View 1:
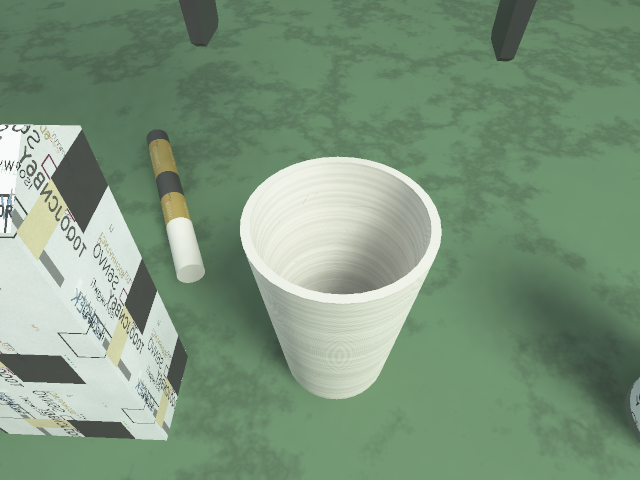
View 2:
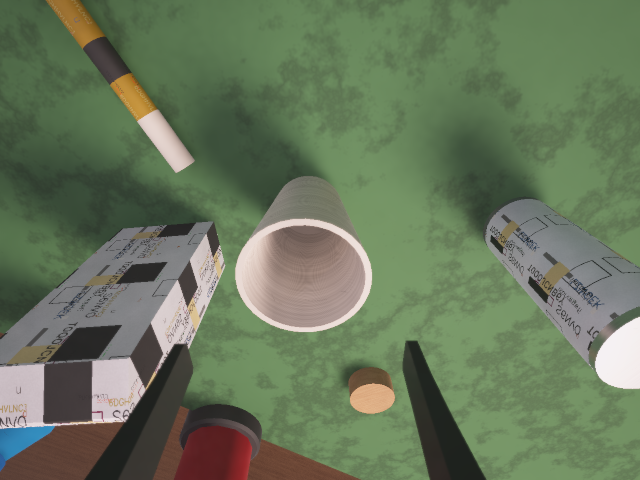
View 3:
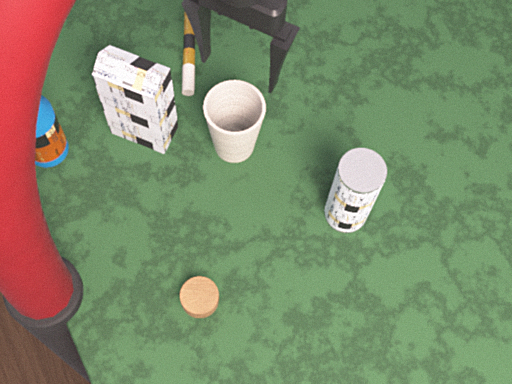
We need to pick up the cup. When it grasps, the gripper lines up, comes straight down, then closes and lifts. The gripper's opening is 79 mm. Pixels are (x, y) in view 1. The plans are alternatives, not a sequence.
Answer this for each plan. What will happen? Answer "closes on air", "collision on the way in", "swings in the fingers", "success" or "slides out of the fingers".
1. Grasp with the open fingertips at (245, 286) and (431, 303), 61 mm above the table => success
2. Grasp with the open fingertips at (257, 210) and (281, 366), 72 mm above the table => slides out of the fingers
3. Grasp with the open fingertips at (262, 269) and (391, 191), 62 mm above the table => collision on the way in
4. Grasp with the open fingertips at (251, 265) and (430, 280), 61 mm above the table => success
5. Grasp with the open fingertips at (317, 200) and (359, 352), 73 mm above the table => success
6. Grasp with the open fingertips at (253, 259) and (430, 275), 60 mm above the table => success
